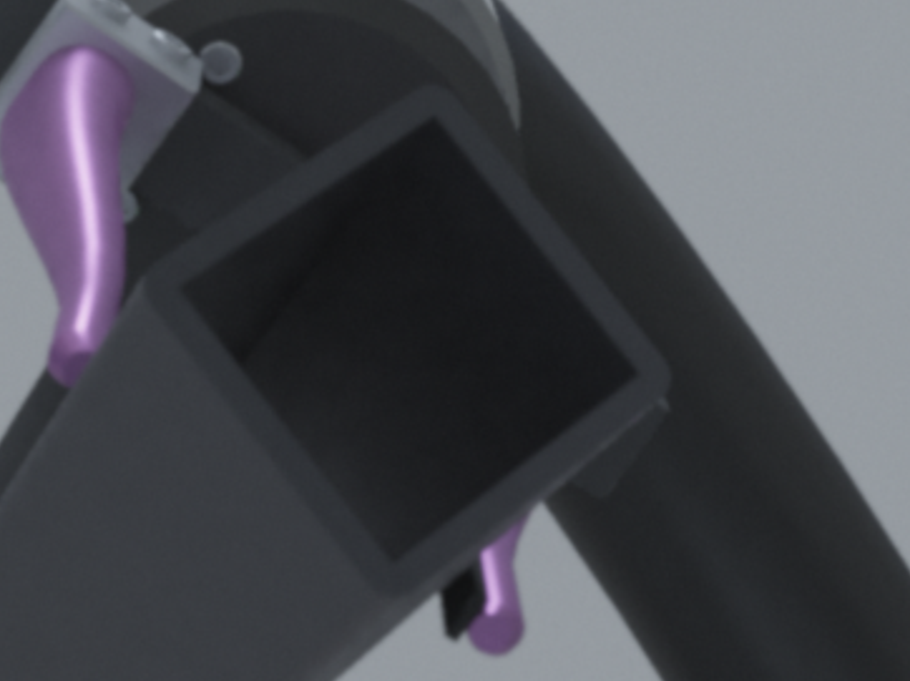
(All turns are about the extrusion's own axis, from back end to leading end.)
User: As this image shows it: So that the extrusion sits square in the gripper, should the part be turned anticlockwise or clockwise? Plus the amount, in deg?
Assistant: anticlockwise, 23.2 deg
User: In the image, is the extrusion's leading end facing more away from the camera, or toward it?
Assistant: toward
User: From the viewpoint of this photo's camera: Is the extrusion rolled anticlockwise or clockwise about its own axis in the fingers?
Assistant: clockwise
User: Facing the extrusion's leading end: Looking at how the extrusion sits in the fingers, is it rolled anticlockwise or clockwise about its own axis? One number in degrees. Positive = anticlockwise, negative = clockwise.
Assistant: -23.2
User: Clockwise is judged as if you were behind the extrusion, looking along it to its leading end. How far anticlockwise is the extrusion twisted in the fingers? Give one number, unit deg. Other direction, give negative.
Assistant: 23.2
